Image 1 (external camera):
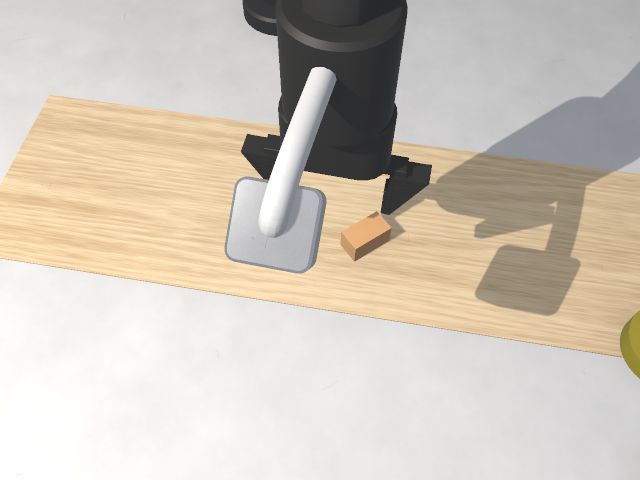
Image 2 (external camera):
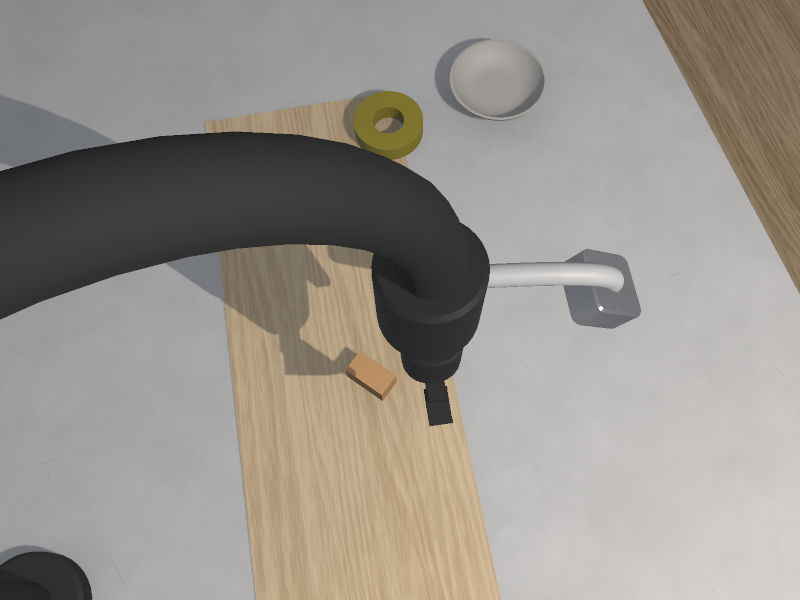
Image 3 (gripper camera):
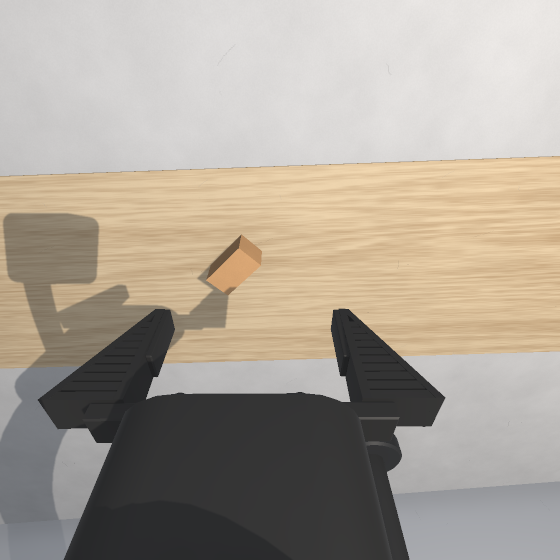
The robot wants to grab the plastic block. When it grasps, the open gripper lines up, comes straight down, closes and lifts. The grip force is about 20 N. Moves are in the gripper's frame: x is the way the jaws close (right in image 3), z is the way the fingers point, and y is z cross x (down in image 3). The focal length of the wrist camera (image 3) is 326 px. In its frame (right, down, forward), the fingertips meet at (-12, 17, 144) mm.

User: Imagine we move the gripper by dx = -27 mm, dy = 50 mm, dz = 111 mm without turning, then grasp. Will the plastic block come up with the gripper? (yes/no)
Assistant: yes

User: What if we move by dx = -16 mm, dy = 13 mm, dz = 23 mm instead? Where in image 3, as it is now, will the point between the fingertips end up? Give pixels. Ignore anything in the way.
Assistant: (226, 309)

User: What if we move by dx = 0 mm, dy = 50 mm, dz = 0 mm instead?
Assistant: (256, 390)

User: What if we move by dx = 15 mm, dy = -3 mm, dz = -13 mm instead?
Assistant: (287, 333)

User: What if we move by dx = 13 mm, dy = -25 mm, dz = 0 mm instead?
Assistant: (283, 271)

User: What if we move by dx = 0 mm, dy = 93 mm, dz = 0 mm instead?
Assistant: (258, 434)

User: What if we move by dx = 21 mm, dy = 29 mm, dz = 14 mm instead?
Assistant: (296, 343)

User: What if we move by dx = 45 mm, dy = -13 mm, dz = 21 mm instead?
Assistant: (349, 268)

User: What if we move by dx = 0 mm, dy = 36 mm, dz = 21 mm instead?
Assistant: (257, 342)
